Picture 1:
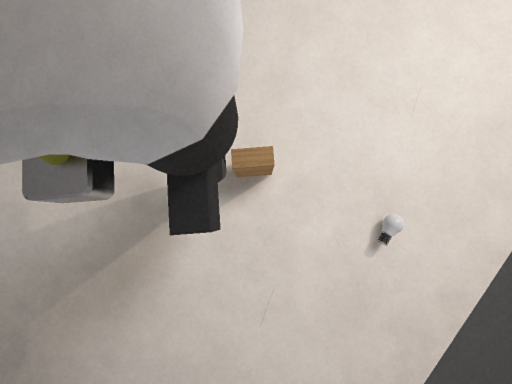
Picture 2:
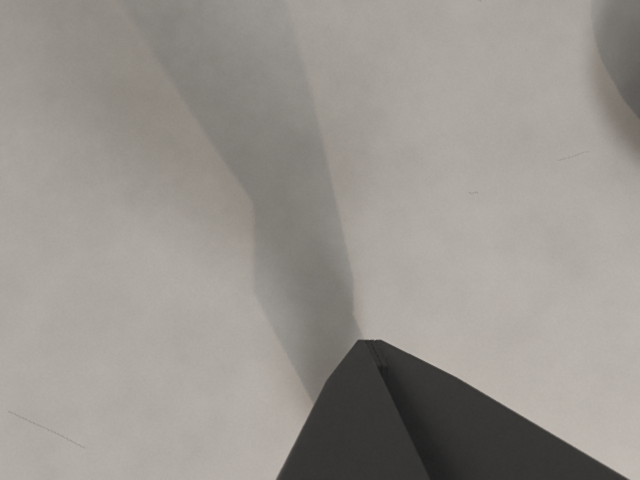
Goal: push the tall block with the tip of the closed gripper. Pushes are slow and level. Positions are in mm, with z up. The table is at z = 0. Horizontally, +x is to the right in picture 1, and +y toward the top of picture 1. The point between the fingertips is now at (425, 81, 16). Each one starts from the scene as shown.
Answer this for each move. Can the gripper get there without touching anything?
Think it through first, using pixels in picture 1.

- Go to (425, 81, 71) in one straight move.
Path of the gripper's tip: (219, 168) to (211, 157)
Height above the table: 16 mm to 71 mm
Nothing is in the way.
Answer: Yes.

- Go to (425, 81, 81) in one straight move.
Path of the gripper's tip: (219, 168) to (209, 155)
Height above the table: 16 mm to 81 mm
Nothing is in the way.
Answer: Yes.

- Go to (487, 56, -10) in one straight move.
Path of the gripper's tip: (219, 168) to (272, 193)
Height above the table: 16 mm to -10 mm
After 7 mm, a finger hits the tall block at (230, 149).
Answer: No.

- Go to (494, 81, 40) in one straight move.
Path of the gripper's tip: (219, 168) to (282, 164)
Height above the table: 16 mm to 40 mm
After 7 mm, a finger hits the tall block at (231, 149).
Answer: No.

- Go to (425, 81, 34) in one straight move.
Path of the gripper's tip: (219, 168) to (216, 165)
Height above the table: 16 mm to 34 mm
Nothing is in the way.
Answer: Yes.
